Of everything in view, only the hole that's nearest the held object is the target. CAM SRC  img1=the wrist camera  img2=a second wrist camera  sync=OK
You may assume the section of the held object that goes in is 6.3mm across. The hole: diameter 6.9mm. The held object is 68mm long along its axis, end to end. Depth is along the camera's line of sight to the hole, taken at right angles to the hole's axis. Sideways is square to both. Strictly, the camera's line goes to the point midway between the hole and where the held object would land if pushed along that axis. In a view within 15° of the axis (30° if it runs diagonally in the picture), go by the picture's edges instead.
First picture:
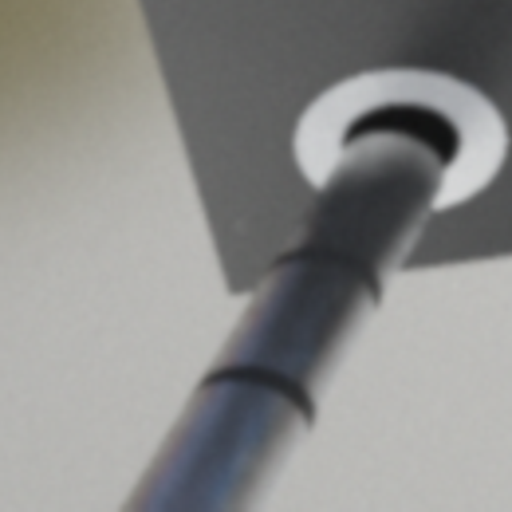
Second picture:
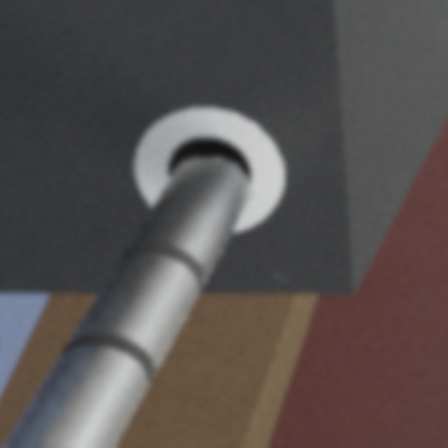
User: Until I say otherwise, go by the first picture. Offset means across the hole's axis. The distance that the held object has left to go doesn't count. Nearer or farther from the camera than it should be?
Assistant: farther
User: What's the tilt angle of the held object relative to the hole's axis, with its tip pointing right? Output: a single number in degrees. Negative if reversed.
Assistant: 9
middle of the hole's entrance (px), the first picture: [402, 142]
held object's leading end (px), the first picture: [399, 159]
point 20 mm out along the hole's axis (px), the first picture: [295, 442]
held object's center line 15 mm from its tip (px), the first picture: [270, 380]
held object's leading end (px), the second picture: [217, 177]
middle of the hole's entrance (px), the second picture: [210, 171]
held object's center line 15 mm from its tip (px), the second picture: [119, 344]
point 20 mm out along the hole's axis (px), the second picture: [66, 363]
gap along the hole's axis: 0.5 mm
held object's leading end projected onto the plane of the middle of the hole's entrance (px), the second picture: [220, 173]
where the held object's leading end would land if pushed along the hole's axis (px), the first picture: [401, 152]
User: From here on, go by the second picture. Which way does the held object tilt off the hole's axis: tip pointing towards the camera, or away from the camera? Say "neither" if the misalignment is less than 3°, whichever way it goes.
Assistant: towards
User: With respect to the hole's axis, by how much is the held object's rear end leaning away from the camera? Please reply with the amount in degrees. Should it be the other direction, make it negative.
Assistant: 8
